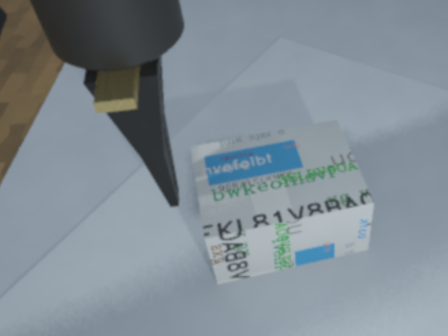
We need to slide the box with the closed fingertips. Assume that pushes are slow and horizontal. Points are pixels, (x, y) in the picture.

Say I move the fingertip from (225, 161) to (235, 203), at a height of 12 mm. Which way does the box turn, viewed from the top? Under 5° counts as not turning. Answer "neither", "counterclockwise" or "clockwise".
counterclockwise
